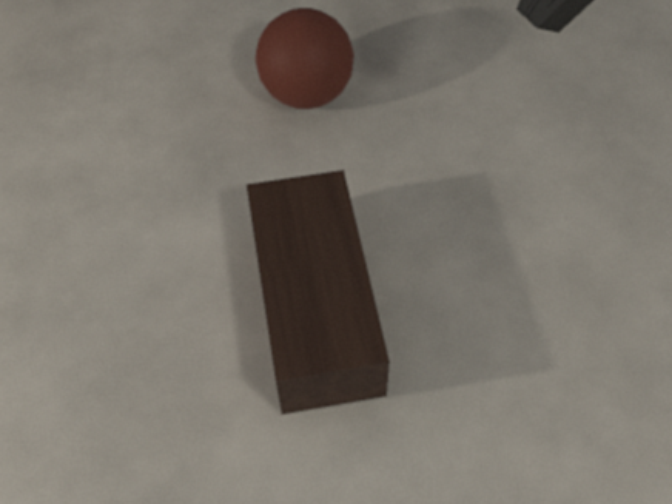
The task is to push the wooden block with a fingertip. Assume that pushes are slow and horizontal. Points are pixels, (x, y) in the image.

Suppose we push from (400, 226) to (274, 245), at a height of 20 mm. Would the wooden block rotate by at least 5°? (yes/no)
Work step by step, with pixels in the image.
In the image, it goes mostly left.
The center of mass is at (314, 286).
The push's line passes above the center of mass.
Pushing left, above the center of mass, turns it counterclockwise.
Answer: yes
